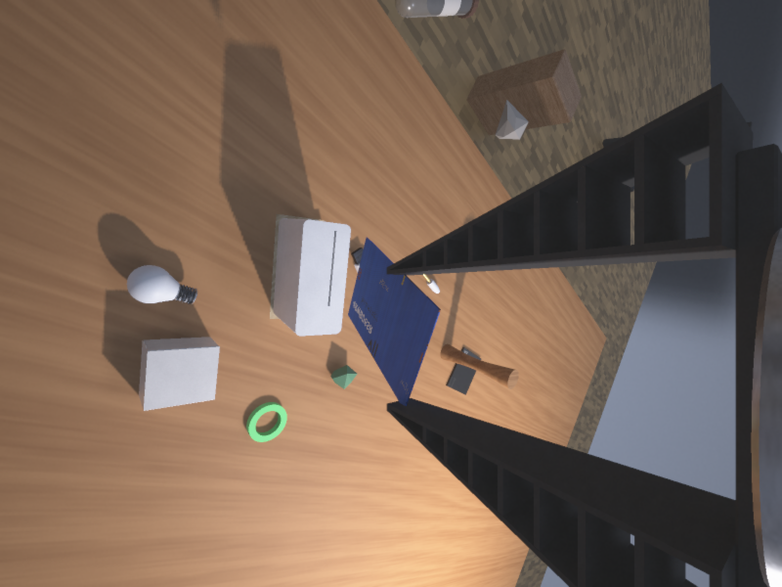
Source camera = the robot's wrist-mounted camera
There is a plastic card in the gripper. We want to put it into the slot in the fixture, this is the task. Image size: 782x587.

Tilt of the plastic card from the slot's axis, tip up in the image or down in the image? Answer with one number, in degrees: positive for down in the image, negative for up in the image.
-18
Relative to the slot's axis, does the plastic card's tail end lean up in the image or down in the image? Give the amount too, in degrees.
down, 18 degrees
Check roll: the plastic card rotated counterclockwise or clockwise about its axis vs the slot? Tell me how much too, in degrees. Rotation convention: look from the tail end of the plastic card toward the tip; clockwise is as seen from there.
0 degrees
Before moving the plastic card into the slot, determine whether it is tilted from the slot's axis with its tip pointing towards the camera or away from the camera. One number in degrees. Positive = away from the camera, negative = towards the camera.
1
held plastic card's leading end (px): [357, 277]
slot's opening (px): [332, 269]
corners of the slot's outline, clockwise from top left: [334, 231], [336, 232], [329, 305], [327, 305]
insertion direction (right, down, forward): [-0.54, -0.19, 0.82]
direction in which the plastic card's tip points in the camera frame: [-0.40, -0.47, 0.79]
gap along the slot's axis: 39.0 mm
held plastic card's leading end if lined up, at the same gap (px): [357, 277]
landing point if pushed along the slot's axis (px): [332, 269]
